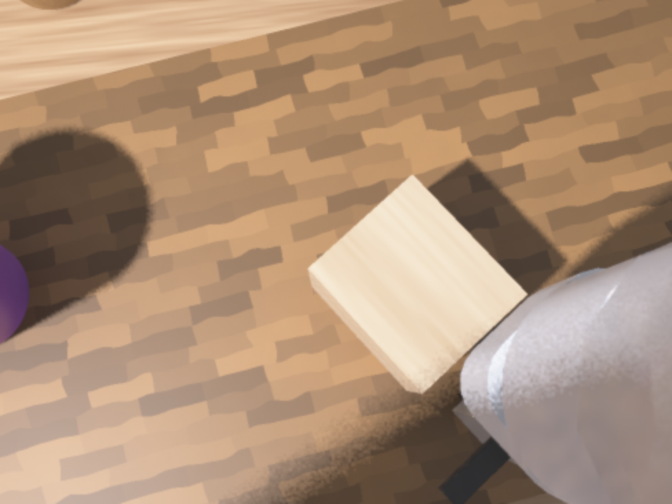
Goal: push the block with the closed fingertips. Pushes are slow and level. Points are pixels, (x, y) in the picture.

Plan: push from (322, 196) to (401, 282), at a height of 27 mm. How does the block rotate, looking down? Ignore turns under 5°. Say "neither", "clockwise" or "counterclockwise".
neither
